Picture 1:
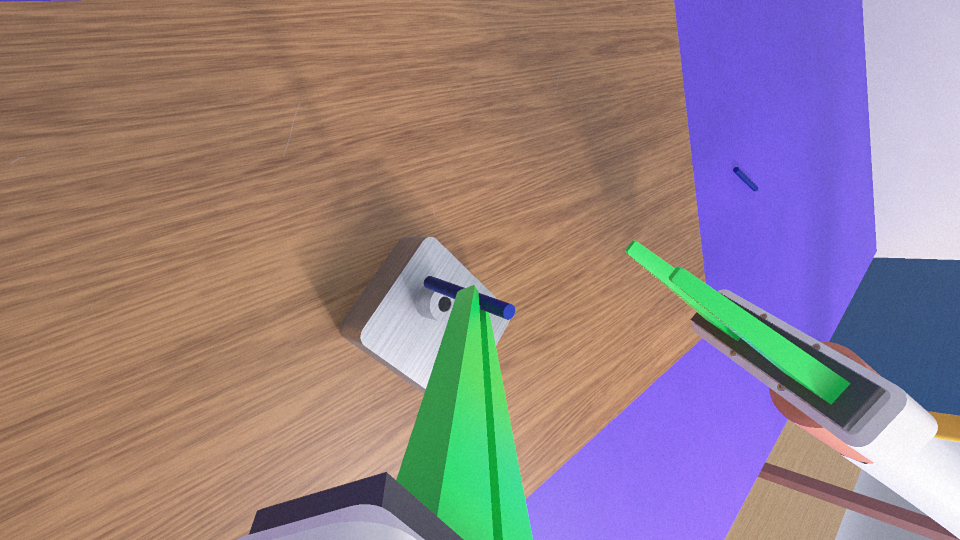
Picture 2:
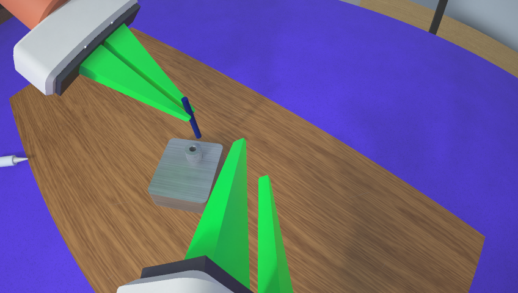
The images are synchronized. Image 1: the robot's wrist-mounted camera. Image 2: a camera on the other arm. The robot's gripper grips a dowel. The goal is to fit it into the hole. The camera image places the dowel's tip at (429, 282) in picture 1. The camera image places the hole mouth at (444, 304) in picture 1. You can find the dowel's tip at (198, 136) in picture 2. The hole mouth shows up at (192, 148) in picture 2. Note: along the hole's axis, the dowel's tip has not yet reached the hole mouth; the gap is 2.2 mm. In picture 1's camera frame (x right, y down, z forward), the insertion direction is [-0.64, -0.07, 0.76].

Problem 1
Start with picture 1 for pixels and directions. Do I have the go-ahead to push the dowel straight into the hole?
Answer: Not yet. Tilt the dowel's tail end 7.2° up in the image and 2.1° toward the camera, pivoting on its tip. Shift the dowel 8.0 mm down in the image and 11.5 mm away from the camera. Then push it straight in.
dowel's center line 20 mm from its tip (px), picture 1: (458, 293)
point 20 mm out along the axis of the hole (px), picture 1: (473, 309)
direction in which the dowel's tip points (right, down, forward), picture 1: [-0.64, -0.20, 0.74]
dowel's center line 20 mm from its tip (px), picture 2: (193, 122)
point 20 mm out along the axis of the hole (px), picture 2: (189, 133)
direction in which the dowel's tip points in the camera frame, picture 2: [0.08, 0.59, 0.80]
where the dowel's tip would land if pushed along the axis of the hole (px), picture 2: (199, 137)
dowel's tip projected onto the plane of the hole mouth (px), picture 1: (426, 281)

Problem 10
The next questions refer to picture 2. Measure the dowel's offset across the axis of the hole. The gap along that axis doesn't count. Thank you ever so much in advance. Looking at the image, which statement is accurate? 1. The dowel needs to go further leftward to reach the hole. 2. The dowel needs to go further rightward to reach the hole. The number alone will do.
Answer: 1

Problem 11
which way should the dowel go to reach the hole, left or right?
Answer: left
